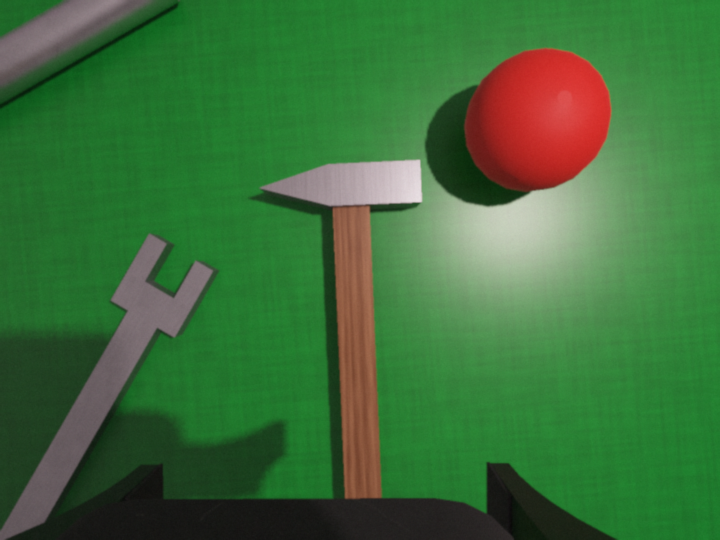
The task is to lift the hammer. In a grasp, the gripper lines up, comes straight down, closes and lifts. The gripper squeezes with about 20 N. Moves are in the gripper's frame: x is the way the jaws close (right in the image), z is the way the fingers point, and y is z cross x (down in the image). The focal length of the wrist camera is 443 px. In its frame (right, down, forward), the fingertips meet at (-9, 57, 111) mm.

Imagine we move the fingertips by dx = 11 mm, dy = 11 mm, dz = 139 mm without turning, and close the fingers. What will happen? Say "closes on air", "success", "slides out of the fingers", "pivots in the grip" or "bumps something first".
closes on air

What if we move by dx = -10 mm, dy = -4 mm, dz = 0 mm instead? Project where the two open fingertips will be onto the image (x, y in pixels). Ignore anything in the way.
(123, 478) and (445, 477)

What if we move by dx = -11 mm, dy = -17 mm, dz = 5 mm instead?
(130, 423) and (440, 421)
